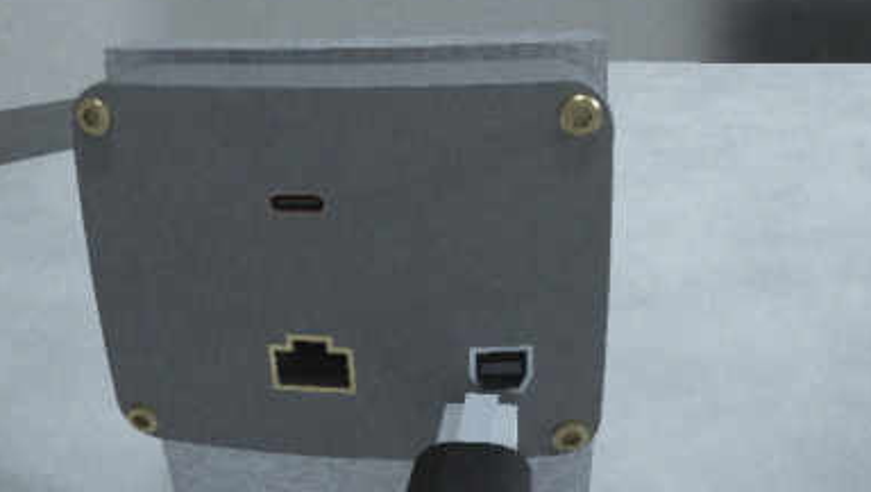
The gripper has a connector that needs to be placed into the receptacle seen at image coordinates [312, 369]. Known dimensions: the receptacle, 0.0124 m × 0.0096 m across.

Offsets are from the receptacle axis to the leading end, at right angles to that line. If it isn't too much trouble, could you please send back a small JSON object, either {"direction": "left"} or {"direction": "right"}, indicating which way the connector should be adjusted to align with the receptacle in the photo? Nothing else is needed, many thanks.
{"direction": "left"}

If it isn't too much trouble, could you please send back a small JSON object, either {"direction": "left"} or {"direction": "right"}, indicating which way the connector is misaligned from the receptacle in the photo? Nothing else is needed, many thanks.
{"direction": "right"}

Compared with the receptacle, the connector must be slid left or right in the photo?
Left

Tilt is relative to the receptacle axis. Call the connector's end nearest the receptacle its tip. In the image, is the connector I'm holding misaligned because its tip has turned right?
Yes

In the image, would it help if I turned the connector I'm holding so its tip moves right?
No

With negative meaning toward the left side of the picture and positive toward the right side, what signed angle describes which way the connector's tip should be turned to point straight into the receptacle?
-6.4°

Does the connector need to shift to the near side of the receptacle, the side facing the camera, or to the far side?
near
